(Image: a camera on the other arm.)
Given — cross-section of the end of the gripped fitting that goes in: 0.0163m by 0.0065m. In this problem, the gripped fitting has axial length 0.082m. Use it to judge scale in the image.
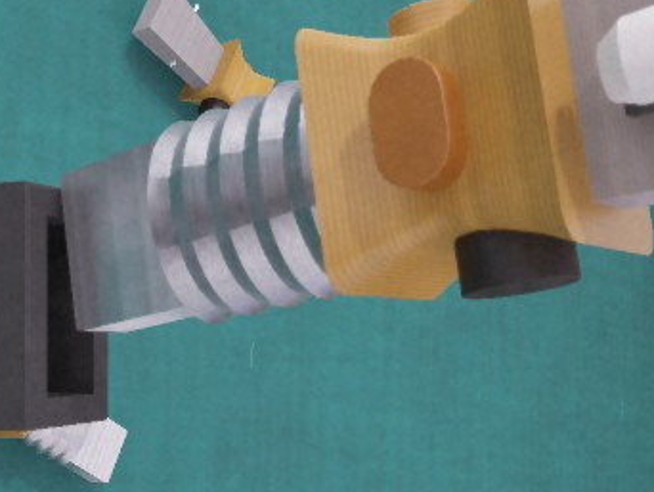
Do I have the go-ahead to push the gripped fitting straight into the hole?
Not yet. Swing the gripped fitting's tail end 10° toward the bottom of the picture and 13° to the far side, pivoting on its tip. Shift the gripped fitting 5.4 mm toward the bottom of the picture. Then guide it straight in.
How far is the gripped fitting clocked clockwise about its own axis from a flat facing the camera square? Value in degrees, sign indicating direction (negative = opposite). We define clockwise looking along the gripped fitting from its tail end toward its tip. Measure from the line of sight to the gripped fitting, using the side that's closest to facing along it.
15
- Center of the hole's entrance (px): (71, 307)
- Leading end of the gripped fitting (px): (90, 255)
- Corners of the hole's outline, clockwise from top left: (46, 215), (94, 223), (94, 393), (46, 398)
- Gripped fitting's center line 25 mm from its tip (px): (281, 198)
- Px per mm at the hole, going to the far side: 5.4
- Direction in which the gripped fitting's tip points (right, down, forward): [-0.78, 0.16, 0.61]
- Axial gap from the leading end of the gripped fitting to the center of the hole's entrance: 2.6 mm
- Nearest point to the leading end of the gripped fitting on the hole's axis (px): (92, 307)
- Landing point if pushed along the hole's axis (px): (69, 256)
